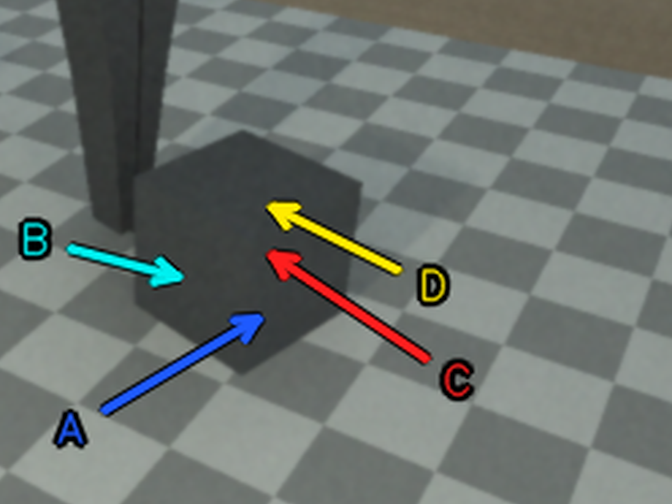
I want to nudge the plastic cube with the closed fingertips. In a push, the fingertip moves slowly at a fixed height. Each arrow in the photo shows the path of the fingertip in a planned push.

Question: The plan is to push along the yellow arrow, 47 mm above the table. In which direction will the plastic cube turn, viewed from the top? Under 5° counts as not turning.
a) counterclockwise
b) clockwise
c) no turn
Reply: c
